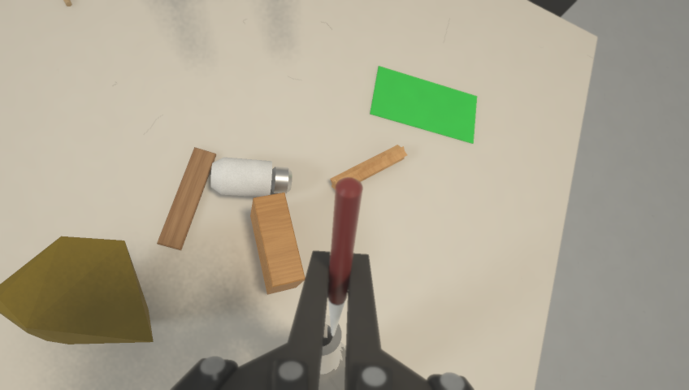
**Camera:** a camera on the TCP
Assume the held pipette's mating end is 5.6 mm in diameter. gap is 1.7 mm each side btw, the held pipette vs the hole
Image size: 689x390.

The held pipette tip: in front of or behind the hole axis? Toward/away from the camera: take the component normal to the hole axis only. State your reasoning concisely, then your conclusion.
Leading end at (332, 334), hole at (321, 334)
Gap along the axis ≈ 10.3 mm
Pushed straight in, it lands at (332, 342)
Its miss has a component of 8.2 px toward the viewer
Scale that way ≈ 2.69 px/mm
Offset = 8.2 / 2.69 = 3.0 mm
Answer: in front
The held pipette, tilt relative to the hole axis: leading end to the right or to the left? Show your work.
Leading end at (332, 334)
50 mm back along its center line: (341, 258)
If it were straight, that would be at (336, 275)
The difference has a component of 5.1 px to the right
At about 3.78 px/mm, that's 5.1 / 3.78 = 1.3 mm
Its back end leans asin(1.3 / 50) = 1° that way, so its leading end points to the left
Answer: left
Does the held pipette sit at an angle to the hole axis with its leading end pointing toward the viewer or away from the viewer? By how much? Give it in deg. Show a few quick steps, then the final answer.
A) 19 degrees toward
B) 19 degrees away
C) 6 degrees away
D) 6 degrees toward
Leading end at (332, 334)
50 mm back along its center line: (341, 258)
If it were straight, that would be at (336, 275)
The difference has a component of 17.6 px away from the viewer
At about 3.47 px/mm, that's 17.6 / 3.47 = 5.1 mm
Its back end leans asin(5.1 / 50) = 6° that way, so its leading end points toward the viewer
Answer: D
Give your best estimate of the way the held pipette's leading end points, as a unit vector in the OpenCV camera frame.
[-0.06, 0.64, 0.76]
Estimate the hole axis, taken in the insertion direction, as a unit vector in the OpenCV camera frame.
[-0.04, 0.56, 0.83]
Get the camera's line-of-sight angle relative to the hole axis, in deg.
17 degrees
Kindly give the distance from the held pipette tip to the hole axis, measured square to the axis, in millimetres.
5.3 mm
